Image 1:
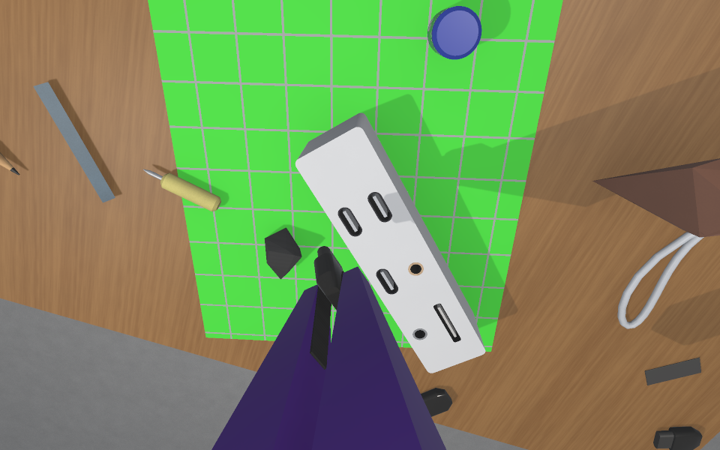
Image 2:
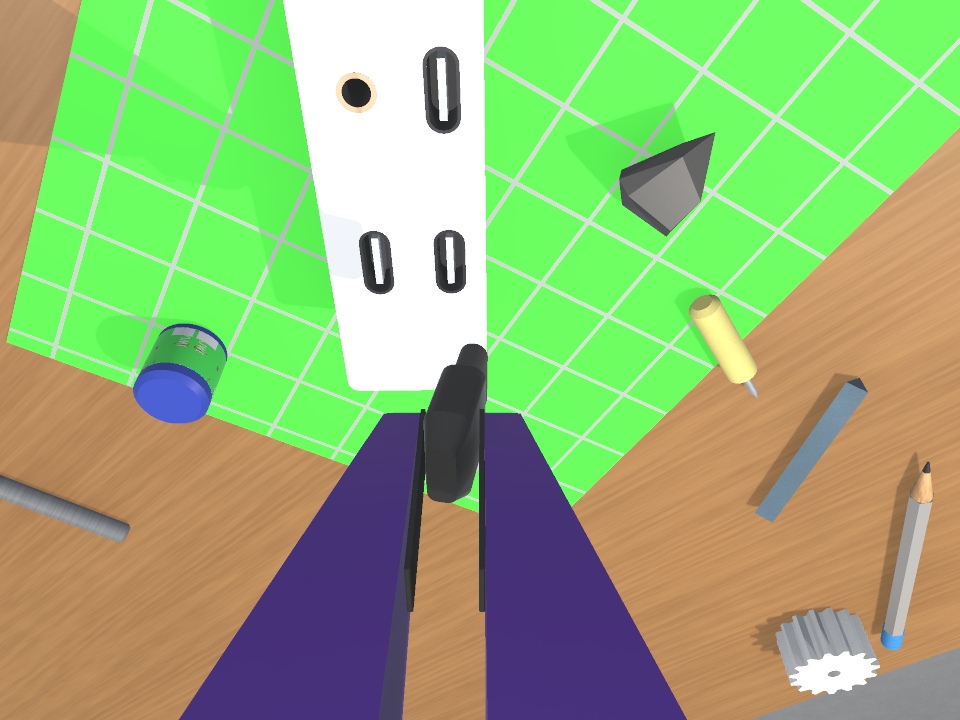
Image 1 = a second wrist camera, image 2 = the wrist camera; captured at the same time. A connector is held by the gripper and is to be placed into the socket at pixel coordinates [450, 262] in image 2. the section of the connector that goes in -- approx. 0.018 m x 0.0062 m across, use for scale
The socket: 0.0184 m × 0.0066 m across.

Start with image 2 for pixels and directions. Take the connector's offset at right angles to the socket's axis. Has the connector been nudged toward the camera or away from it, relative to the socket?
Away from it

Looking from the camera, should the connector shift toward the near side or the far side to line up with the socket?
Near side

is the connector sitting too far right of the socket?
yes

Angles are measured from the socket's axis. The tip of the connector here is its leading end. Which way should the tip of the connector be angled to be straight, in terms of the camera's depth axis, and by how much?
Toward the camera, 5.4°

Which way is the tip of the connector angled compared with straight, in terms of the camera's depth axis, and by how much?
Away from the camera, 5.4°

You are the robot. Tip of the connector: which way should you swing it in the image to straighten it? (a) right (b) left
b

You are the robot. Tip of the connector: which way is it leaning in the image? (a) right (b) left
a
